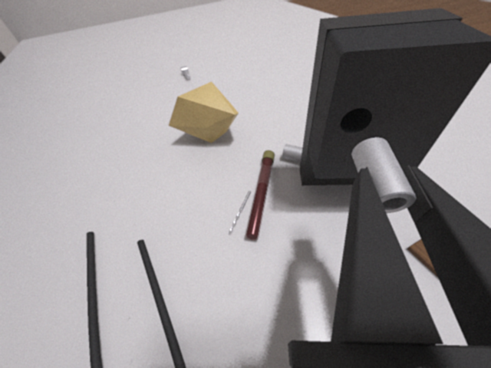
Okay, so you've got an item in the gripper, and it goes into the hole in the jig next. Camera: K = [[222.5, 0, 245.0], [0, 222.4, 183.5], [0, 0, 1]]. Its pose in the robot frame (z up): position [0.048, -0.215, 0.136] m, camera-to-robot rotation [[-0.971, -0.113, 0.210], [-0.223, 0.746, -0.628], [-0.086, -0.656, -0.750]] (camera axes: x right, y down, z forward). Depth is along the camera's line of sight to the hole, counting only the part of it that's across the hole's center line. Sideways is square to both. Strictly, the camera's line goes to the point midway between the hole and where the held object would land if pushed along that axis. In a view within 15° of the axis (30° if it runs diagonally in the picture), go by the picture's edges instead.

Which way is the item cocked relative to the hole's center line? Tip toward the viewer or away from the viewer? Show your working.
If it were straight, the item would be seen about 46° from end-on
It's seen about 50° from end-on
Its back end leans 50 - 46 = 4° away from the viewer, so its tip points toward the viewer
Answer: toward

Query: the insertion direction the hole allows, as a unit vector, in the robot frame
[0.17, -0.98, 0.00]

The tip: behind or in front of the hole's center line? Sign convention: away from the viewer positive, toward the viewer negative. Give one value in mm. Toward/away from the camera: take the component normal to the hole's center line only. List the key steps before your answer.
Tip at [369, 150], hole at [355, 121]
Gap along the axis ≈ 25.5 mm
Pushed straight in, it lands at [355, 119]
Its miss has a component of 1.6 px toward the viewer
Scale that way ≈ 1.41 px/mm
Offset = 1.6 / 1.41 = 1.1 mm
Answer: -1.1

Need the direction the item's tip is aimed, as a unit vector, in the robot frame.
[0.19, -0.98, 0.07]

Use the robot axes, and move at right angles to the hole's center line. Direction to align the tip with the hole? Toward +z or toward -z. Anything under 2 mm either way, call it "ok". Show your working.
Move to the right ≈ 0.1 mm, along [-0.82, -0.15, 0.55]
Move away from the viewer ≈ 1.1 mm, along [-0.54, -0.10, -0.83]
z: 0.1 × 0.55 + 1.1 × -0.83 = -0.9 mm
Answer: ok

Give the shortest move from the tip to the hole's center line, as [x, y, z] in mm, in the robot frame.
[-0.7, -0.1, -0.9]

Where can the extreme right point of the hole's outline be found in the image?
[371, 113]

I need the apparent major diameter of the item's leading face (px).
38

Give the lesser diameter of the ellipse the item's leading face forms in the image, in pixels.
21

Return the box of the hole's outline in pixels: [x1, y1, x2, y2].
[340, 107, 372, 133]

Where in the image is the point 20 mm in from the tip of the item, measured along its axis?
[384, 183]

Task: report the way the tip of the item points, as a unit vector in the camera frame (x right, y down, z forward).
[0.03, -0.80, 0.60]

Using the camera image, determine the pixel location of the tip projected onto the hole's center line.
[370, 151]

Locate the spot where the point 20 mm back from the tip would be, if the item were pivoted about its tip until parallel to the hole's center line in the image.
[384, 181]
